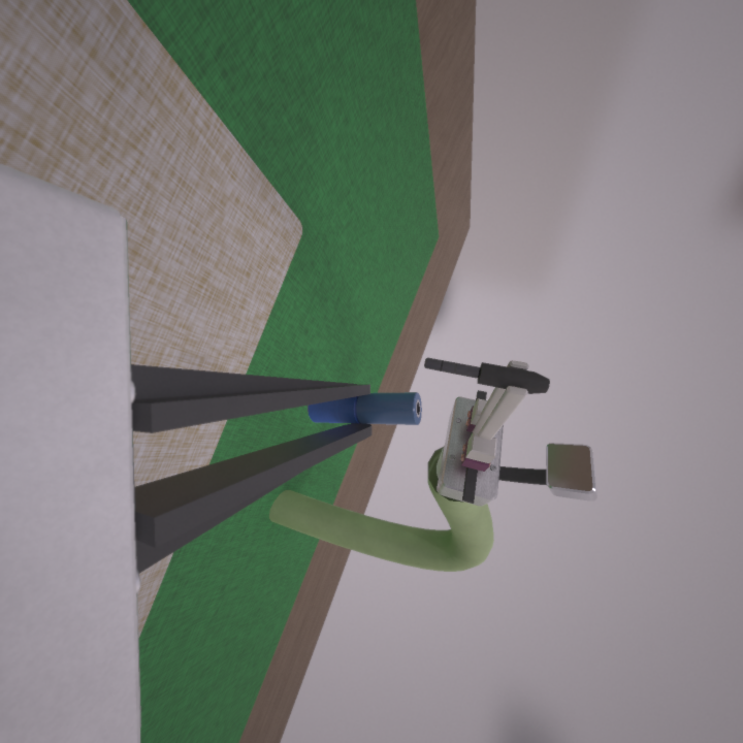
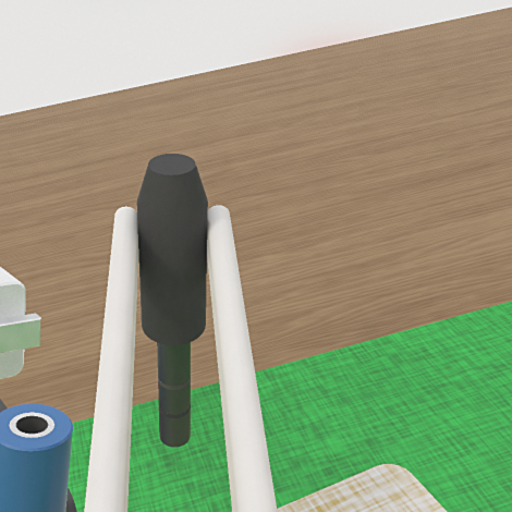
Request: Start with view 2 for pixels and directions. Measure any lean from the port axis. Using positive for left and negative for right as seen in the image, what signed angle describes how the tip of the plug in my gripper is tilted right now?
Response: -7°

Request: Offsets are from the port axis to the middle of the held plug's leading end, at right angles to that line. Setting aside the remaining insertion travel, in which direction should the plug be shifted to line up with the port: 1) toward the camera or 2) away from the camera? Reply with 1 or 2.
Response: 2

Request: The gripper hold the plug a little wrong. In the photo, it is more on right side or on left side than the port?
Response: Right side

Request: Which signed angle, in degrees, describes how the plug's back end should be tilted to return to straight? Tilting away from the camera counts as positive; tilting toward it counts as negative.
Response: +15°
